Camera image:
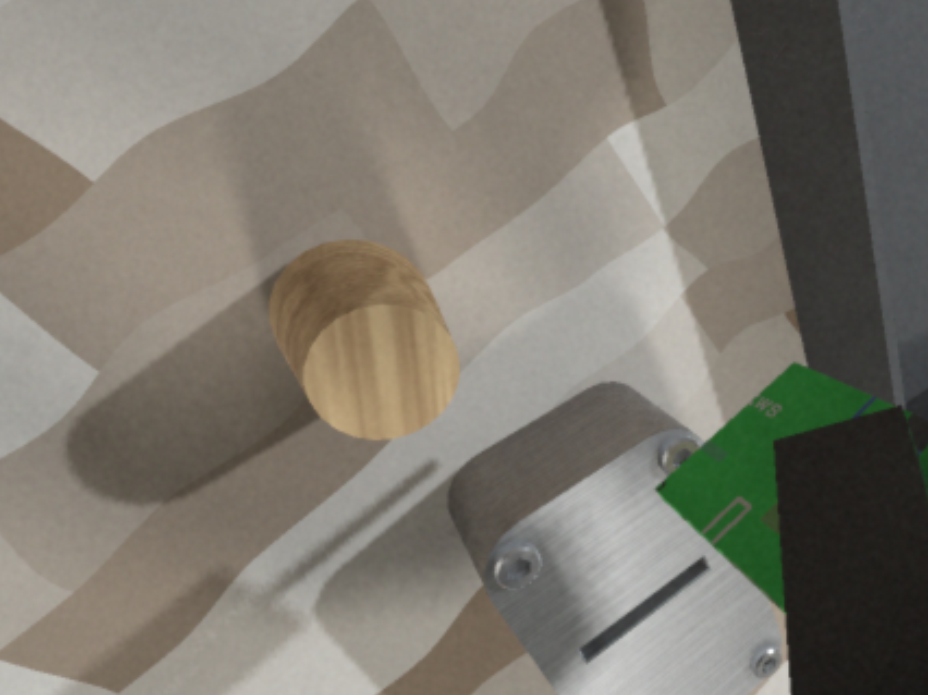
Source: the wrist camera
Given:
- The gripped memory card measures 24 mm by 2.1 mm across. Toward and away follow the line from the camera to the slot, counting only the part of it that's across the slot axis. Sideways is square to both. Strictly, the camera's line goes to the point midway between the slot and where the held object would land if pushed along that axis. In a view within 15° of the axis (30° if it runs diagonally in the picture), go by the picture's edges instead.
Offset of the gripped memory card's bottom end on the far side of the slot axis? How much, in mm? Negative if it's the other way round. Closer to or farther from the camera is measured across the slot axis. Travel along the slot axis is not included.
-32
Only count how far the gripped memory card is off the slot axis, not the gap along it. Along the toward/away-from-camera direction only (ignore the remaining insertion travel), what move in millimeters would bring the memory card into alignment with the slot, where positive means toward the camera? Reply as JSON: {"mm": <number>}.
{"mm": -32}
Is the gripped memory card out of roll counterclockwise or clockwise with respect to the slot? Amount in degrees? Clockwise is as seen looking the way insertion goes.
counterclockwise, 10°
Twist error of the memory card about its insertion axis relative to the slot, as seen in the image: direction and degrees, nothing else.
counterclockwise 10°
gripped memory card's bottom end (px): x=729, y=427
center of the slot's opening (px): x=647, y=608
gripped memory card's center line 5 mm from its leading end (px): x=752, y=442
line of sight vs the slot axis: 46°
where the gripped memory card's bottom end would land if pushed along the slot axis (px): x=654, y=377
